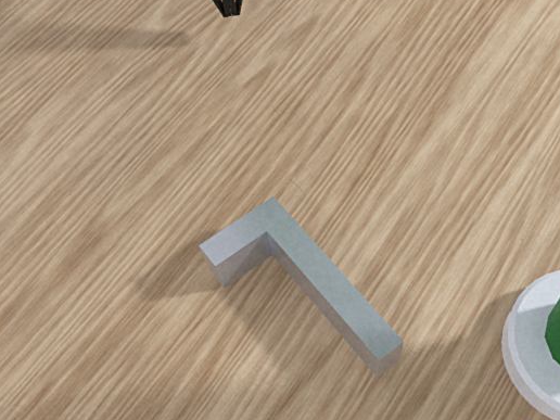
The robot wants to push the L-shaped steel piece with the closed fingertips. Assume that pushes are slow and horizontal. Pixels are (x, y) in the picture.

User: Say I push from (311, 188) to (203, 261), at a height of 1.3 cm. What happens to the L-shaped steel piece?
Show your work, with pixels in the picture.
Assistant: In the picture, it goes mostly left.
The center of mass is at (303, 276).
The push's line passes above the center of mass.
Pushing left, above the center of mass, turns it counterclockwise.
Answer: It slides, and turns counterclockwise by about 40° (seen from above).
